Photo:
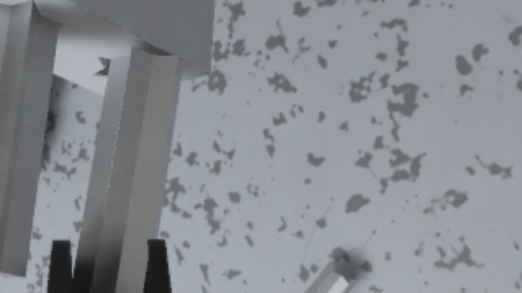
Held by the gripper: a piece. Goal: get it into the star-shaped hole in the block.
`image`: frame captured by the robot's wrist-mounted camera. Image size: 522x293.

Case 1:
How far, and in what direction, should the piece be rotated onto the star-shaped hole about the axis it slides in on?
20 degrees counterclockwise
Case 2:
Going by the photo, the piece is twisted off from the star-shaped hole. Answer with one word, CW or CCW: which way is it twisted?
CW
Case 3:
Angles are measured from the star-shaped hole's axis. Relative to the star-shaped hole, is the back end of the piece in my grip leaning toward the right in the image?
No
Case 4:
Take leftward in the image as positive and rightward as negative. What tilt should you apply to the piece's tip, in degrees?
4°
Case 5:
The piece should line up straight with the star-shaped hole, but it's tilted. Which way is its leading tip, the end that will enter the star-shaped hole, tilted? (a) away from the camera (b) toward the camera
b
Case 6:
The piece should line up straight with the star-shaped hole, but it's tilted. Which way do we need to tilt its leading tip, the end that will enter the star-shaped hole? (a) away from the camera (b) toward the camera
a
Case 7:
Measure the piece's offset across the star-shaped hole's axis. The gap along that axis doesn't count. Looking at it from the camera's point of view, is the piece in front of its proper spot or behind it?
front
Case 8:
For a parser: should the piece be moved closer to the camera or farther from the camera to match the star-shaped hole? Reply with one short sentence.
It should be moved farther from the camera.
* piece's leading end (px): (149, 62)
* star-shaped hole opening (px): (127, 71)
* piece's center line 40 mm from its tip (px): (115, 269)
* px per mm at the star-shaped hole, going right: 5.0
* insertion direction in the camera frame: [0.10, -0.94, 0.34]
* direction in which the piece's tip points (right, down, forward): [0.16, -0.95, 0.28]
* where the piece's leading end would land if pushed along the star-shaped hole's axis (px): (149, 58)
